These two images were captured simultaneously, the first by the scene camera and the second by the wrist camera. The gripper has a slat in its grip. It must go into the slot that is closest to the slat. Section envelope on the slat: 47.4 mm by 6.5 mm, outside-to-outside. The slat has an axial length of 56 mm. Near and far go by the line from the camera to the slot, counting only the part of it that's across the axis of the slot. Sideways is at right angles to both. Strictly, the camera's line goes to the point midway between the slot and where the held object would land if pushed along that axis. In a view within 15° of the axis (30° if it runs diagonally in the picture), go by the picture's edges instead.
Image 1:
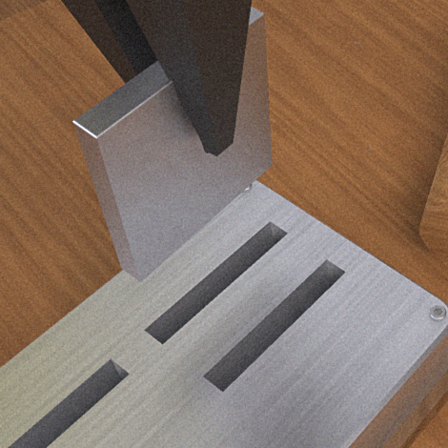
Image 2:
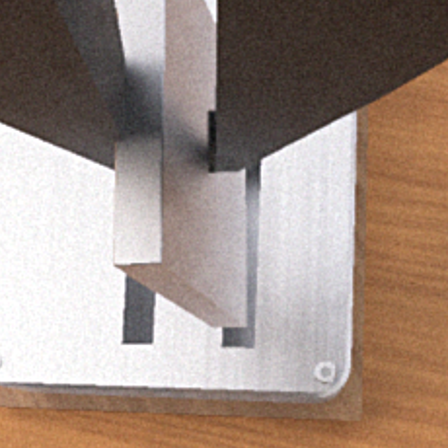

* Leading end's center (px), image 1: (201, 214)
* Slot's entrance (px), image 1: (219, 279)
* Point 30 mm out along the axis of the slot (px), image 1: (200, 213)
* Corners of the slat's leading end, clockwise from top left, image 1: (121, 268), (254, 153), (272, 165), (140, 282)
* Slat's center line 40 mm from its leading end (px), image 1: (183, 112)
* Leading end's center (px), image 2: (229, 205)
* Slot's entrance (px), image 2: (242, 242)
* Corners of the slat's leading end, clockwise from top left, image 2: (213, 90), (245, 87), (246, 326), (212, 328)
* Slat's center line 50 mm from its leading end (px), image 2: (152, 103)
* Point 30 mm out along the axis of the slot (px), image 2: (229, 205)
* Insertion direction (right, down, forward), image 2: [0.11, 0.13, 0.98]
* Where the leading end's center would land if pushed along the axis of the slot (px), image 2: (242, 241)
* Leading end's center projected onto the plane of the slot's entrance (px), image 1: (219, 279)
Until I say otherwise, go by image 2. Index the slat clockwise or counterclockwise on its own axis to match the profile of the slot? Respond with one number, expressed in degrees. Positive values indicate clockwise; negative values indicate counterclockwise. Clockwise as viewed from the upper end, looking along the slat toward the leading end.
3
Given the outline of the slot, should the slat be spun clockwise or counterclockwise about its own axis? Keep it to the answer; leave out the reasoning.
Clockwise
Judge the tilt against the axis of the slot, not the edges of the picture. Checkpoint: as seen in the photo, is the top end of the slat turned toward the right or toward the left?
left
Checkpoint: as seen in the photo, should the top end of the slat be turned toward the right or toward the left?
right
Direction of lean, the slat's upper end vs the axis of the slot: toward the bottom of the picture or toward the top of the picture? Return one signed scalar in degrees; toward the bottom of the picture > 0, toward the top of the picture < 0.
0
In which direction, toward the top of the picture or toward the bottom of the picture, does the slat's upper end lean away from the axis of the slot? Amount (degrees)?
0°
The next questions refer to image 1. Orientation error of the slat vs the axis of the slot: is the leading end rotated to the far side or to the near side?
Far side
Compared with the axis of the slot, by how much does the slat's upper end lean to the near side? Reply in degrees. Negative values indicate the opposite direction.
6
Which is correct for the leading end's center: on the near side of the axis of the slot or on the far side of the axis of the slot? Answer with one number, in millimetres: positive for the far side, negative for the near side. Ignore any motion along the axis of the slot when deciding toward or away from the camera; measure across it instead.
0.0
